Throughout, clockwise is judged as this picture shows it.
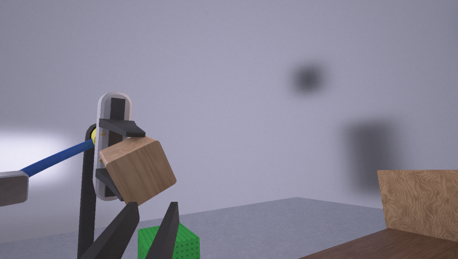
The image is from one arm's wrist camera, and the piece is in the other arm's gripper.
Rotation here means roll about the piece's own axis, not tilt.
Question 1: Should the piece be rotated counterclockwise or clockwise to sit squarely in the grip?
clockwise
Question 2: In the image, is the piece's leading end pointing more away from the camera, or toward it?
toward
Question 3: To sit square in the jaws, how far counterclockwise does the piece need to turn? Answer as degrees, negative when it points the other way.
-27.6
